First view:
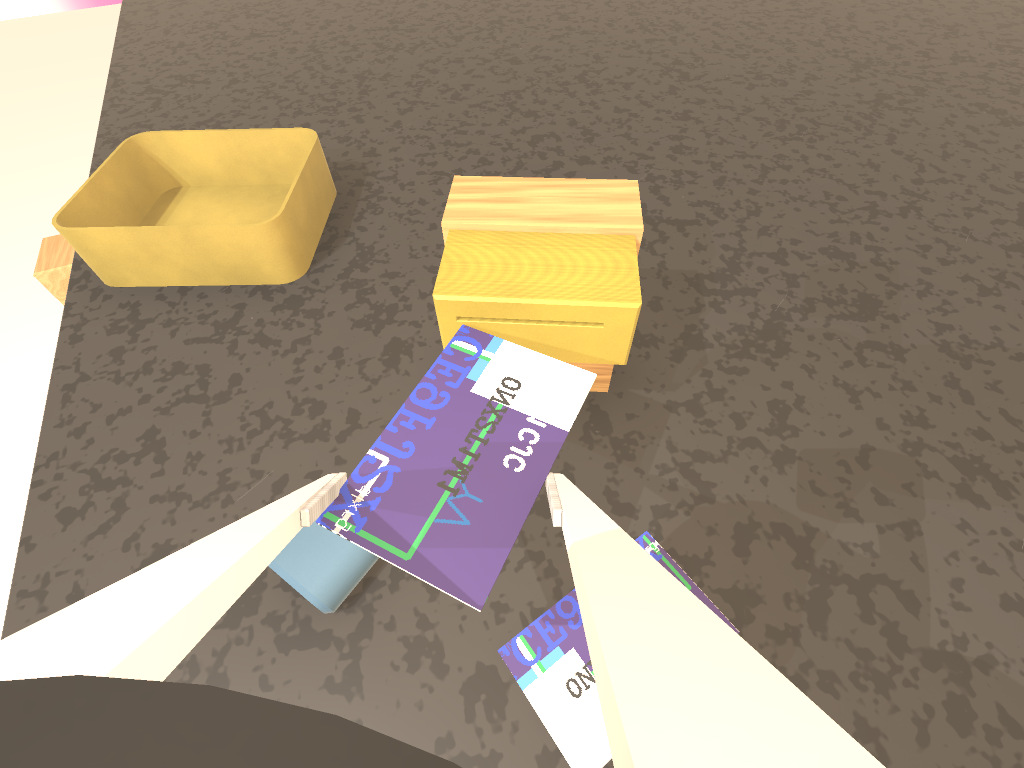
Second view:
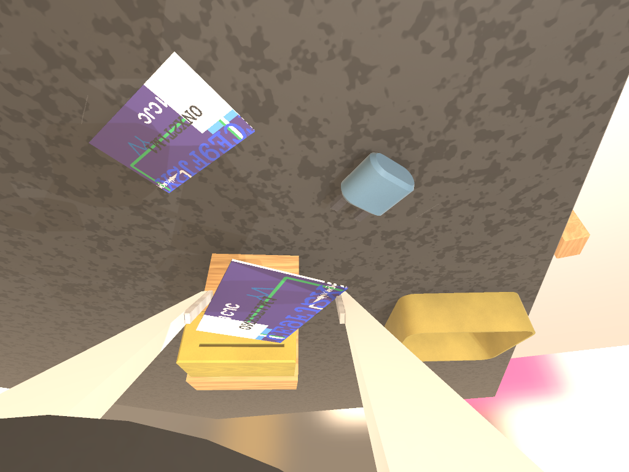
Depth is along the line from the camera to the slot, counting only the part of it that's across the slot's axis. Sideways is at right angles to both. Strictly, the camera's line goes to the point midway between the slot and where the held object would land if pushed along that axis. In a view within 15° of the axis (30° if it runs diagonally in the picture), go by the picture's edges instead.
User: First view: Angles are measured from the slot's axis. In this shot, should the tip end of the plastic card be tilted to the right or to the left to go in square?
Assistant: It should be tilted to the left.
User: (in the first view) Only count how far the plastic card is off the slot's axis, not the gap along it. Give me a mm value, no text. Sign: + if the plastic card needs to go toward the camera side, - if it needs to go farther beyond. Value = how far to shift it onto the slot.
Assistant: 1.9
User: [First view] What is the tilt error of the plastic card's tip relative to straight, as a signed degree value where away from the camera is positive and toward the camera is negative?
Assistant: -2°
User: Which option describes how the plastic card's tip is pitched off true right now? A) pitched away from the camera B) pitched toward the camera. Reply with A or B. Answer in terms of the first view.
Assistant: B
